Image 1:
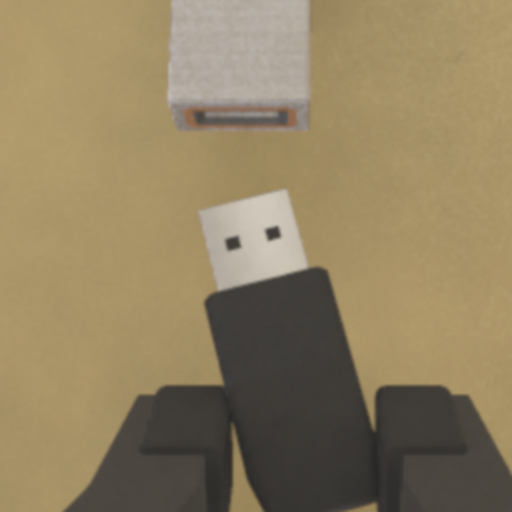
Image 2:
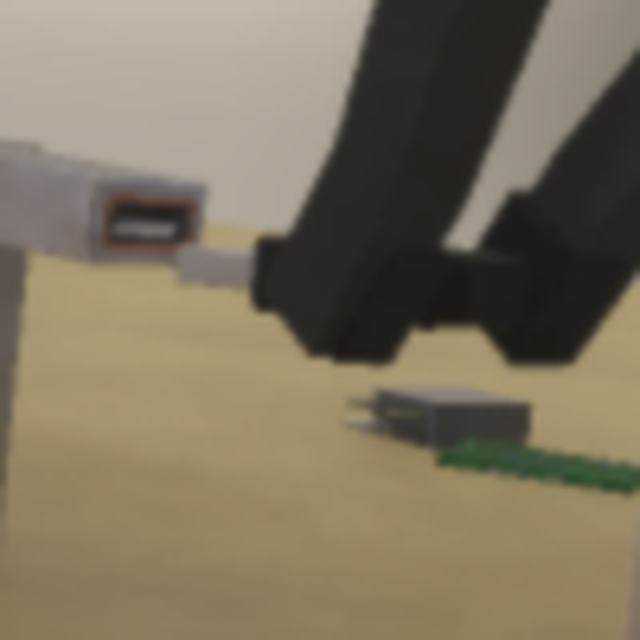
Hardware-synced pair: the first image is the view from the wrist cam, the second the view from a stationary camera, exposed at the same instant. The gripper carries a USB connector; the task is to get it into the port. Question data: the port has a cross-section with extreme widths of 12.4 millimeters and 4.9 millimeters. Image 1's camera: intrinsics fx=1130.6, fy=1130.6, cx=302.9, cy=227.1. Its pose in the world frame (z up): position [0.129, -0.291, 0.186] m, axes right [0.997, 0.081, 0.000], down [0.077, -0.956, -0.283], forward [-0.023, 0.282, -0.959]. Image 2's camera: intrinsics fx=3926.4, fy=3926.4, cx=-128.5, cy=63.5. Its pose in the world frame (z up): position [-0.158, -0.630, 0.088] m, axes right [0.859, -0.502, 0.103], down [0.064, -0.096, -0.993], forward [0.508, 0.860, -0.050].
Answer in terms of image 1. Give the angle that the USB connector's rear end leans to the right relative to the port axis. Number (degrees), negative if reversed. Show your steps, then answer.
Tip at (243,204)
30 mm back along its center line: (301,425)
If it were straight, that would be at (239,435)
The difference has a component of 61.3 px to the right
At about 8.11 px/mm, that's 61.3 / 8.11 = 7.6 mm
Its rear end leans asin(7.6 / 30) = 15° that way, so its tip points to the left
=> 15

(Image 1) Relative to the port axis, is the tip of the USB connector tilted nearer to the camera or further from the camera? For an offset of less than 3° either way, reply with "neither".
Further

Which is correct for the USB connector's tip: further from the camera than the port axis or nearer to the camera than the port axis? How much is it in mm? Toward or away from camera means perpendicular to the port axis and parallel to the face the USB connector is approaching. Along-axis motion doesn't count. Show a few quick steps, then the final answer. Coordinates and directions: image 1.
Image 1: tip at (243,204), port at (241,117)
Image 2: tip at (204,264), port at (149,223)
Let g be the gap along the axis, d the offset away from image 1's camera, and s the offset to the right in image 1
s ≈ 0.5 mm
In image 1 it looks 11.4 mm out along the axis: 0.93 g + 0.37 d = 11.4
In image 2 it looks 3.4 mm across the axis (down is positive): 1.0 d - 0.07 s = 3.4
Solving: g = 10.9 mm, d = 3.4 mm
=> Further, 3.4 mm
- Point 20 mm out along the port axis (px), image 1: (238,265)
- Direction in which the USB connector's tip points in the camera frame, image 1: [-0.26, -0.91, 0.33]
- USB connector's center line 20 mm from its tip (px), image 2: (344,279)
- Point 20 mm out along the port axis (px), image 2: (254,246)
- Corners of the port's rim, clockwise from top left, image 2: (111,201), (190,205), (185,244), (107,241)
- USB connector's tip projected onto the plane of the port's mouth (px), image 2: (147,251)
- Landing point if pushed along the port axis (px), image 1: (244,127)

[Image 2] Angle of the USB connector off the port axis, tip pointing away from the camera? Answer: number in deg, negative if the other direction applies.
-14

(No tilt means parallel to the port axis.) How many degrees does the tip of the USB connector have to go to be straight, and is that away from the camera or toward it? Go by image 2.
14°, away from the camera

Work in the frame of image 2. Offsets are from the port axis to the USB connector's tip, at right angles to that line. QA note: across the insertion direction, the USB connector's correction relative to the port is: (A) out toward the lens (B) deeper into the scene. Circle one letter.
A

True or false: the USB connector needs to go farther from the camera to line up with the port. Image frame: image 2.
False

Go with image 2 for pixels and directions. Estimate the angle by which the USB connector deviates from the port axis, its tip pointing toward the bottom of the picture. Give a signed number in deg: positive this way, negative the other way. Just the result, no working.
5

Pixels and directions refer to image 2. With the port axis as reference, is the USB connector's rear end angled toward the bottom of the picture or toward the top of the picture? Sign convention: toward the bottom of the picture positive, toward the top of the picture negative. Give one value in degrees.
-5
